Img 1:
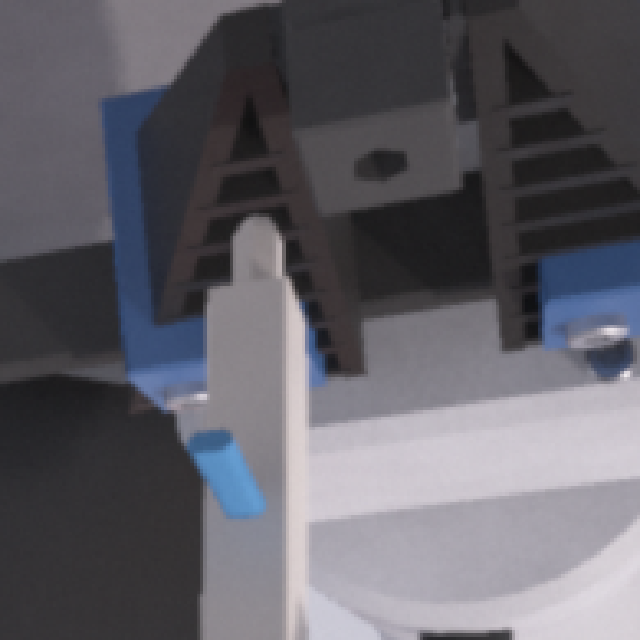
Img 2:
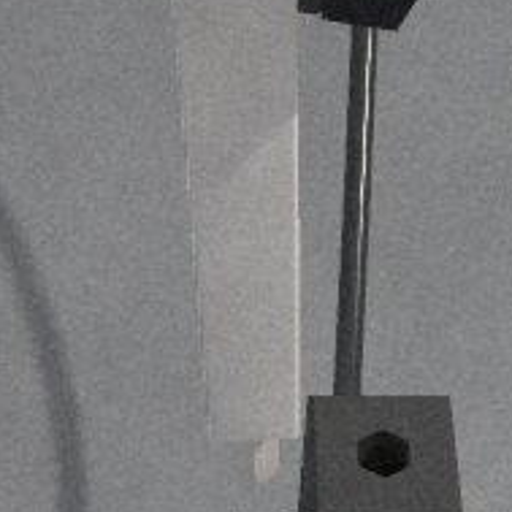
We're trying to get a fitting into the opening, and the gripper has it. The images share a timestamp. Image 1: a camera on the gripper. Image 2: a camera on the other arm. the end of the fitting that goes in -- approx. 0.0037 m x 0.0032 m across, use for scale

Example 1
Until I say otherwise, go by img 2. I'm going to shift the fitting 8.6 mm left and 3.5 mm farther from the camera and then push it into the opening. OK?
Not yet. That move goes the wrong way. Tilt the fitting's tail end 3° right and 6° closer to the camera, pivoting on its leading end. Shift the fitting 8.6 mm right and 3.5 mm farther from the camera. Then guide it straight in.
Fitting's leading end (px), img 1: (258, 224)
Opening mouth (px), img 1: (380, 165)
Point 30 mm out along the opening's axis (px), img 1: (417, 587)
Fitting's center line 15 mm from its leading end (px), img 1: (257, 412)
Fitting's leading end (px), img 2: (255, 473)
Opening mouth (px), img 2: (383, 453)
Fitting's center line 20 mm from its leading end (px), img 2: (244, 235)
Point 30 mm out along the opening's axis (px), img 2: (446, 97)
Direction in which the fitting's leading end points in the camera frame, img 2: [0.04, 0.60, 0.80]
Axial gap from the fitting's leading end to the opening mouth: 1.2 mm
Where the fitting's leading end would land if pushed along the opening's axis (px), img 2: (254, 483)
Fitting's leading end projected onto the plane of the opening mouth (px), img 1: (257, 209)
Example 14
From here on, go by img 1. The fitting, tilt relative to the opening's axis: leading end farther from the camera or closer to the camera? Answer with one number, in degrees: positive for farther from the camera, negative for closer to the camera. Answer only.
6
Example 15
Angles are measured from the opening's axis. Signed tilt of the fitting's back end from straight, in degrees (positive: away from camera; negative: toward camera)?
-6°
